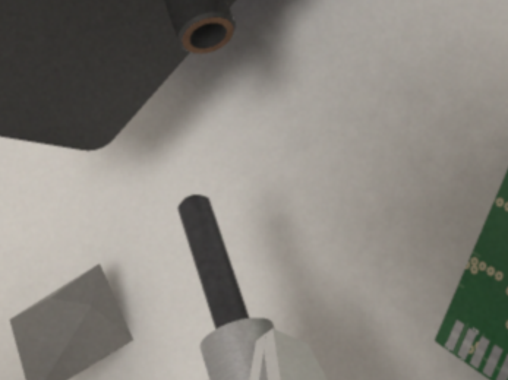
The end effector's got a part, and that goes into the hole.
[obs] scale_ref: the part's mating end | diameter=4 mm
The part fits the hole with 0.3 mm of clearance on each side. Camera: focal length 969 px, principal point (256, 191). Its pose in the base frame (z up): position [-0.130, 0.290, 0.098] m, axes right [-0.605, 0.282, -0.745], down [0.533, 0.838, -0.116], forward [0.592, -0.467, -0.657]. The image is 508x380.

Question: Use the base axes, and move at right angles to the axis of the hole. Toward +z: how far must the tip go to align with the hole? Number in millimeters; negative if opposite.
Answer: -0.1
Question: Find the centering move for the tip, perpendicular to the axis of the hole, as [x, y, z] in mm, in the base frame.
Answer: [-11.1, -0.3, -0.1]
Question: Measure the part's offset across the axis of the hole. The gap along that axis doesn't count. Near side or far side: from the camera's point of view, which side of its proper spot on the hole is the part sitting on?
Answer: Far side
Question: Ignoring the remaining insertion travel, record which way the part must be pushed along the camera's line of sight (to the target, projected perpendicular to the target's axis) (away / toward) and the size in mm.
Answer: Toward, 7.5 mm
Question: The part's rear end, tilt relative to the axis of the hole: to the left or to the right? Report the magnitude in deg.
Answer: 0 deg
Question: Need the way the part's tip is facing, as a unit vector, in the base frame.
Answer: [0.03, -1.00, 0.00]
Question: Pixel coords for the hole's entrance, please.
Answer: (208, 35)
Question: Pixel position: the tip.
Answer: (192, 200)
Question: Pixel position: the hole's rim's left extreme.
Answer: (189, 41)
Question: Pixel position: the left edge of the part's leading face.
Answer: (181, 204)
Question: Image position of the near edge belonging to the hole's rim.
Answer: (204, 23)
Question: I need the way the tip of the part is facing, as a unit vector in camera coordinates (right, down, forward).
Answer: [-0.30, -0.82, 0.49]
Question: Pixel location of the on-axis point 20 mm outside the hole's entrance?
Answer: (257, 171)
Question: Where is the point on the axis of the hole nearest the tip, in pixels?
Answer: (248, 147)
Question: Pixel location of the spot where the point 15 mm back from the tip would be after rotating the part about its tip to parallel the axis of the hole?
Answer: (228, 312)
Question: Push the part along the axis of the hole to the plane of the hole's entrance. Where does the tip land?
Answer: (157, 91)
